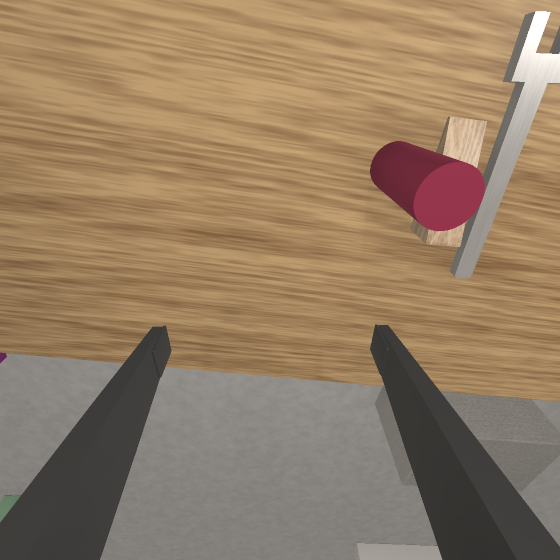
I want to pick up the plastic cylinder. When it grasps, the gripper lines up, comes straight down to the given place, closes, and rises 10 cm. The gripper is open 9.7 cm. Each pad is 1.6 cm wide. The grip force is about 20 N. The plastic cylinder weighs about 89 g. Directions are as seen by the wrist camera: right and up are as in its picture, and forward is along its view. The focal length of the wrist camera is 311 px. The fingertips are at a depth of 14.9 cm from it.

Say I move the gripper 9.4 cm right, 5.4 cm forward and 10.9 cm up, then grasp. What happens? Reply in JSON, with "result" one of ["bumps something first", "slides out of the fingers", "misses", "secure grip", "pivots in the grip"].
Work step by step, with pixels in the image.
Open fingertips: (344, 154) and (491, 155)
Their height above the table: 4.1 cm
Way in: clear.
The fingers overlap it by 4.7 cm from their tips.
Width at the pads: 3.4 cm
Once gripped, the pads press on it about 5° from head-on.
Weight: about 89 g
Center of mass: (416, 180), 1.5 cm horizontally from the middle of where it's gripped
The pads can hold that.
Answer: {"result": "secure grip"}

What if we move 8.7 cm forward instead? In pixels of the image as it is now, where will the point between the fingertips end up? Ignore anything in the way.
(274, 316)

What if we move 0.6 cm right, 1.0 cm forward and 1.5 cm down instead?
(284, 362)

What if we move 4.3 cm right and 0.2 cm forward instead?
(360, 336)

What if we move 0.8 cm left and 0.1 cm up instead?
(254, 336)

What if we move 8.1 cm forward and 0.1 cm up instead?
(274, 316)

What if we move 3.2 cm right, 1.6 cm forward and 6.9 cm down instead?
(332, 461)

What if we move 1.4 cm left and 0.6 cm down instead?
(241, 350)

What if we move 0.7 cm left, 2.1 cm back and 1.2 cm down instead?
(254, 376)
